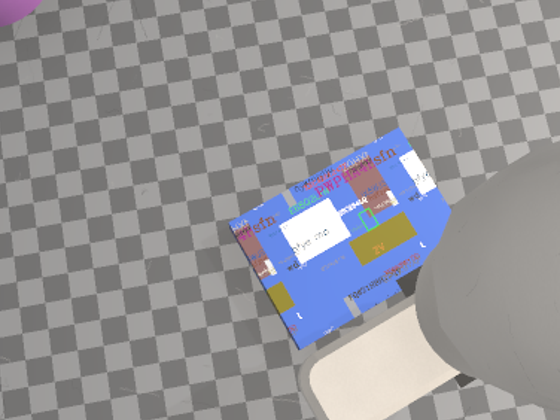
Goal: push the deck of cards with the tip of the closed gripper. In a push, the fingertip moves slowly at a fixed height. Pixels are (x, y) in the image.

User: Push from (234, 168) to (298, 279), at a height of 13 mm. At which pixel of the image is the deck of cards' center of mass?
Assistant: (349, 237)

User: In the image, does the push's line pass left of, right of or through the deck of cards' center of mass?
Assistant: Left of it

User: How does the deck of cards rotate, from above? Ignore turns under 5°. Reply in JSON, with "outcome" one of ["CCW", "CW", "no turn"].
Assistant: {"outcome": "CCW"}
